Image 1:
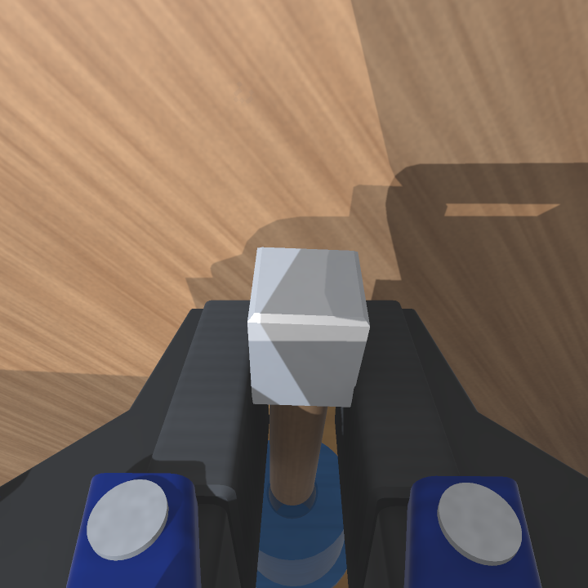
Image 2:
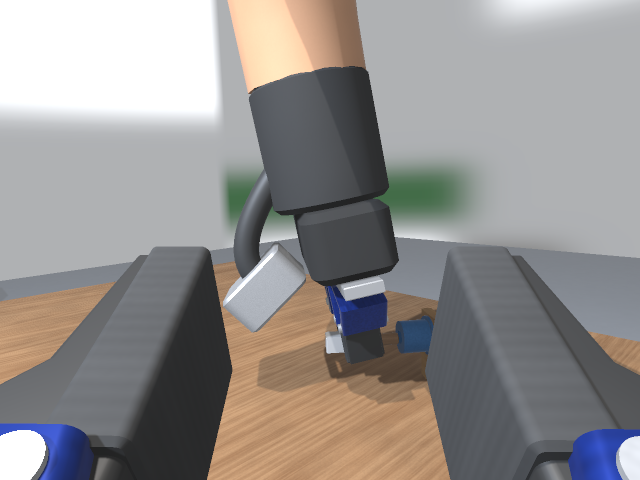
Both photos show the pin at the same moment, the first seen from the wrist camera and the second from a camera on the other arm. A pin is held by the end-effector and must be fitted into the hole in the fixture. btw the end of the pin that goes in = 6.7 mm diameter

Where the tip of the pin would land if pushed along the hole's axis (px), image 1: (292,486)
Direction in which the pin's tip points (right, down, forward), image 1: [-0.04, 0.73, 0.69]
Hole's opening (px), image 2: (399,337)
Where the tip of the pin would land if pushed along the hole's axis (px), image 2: (399,338)
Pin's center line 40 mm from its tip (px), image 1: (307,291)
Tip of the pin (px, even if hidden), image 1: (291,483)
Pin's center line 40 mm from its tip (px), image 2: (328,342)
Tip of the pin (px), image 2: (397,338)
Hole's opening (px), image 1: (292,490)
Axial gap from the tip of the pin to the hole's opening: 1 mm
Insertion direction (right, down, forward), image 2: [0.99, -0.05, 0.10]
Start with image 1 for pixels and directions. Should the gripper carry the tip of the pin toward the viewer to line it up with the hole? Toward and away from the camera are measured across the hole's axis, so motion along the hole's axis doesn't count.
Yes
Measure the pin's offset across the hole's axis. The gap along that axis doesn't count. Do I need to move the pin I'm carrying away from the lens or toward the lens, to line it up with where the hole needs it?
I need to move it toward the lens.
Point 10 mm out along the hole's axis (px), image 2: (382,338)
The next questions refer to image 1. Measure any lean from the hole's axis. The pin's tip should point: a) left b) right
b
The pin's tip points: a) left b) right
a
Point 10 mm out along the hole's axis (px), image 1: (291,462)
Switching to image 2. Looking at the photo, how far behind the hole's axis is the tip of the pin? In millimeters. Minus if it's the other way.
0
